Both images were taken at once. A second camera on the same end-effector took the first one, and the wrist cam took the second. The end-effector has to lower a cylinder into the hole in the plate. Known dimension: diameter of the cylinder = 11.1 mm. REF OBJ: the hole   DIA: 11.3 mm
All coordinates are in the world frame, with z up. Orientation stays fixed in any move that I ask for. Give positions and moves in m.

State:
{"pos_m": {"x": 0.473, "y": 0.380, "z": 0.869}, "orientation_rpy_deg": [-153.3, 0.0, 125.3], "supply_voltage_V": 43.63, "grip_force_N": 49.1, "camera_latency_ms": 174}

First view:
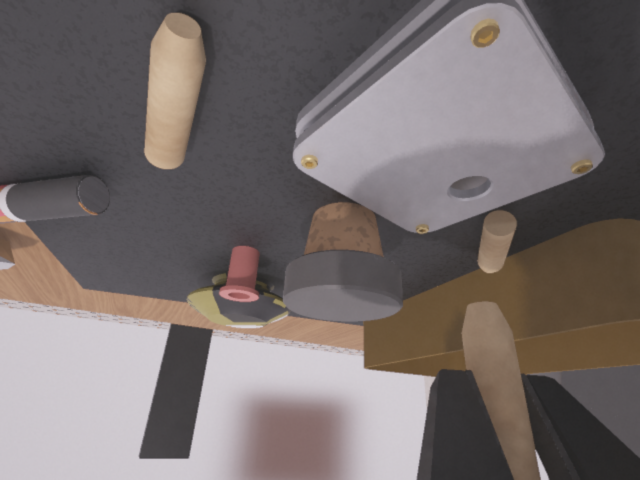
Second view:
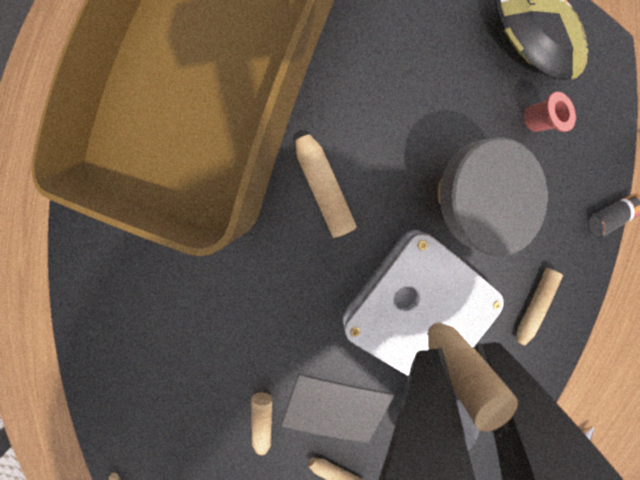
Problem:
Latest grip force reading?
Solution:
49.1 N
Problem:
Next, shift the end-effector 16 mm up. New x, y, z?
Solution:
{"x": 0.473, "y": 0.380, "z": 0.885}
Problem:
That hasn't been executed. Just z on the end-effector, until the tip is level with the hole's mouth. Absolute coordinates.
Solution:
{"x": 0.473, "y": 0.380, "z": 0.835}
